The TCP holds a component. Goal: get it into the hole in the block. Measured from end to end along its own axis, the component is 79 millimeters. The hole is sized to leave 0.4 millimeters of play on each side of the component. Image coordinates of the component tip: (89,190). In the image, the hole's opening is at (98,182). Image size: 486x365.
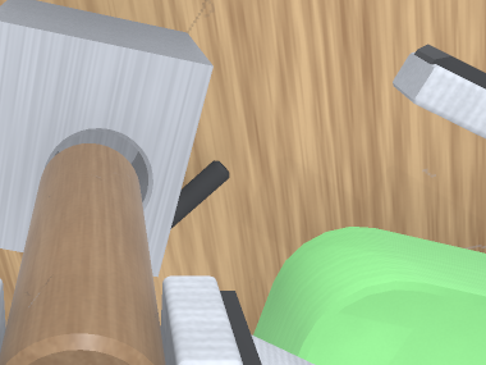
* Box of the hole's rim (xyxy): [47, 133, 148, 229]
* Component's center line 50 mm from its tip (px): (84,301)
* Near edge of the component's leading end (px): (90,147)
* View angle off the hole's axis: 19°
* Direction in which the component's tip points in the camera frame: [0.00, -0.45, 0.89]
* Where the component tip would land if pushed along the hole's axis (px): (89,183)
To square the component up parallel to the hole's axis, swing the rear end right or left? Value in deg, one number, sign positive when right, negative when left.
0
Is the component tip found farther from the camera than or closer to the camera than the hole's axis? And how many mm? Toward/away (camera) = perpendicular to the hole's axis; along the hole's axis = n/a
0 mm
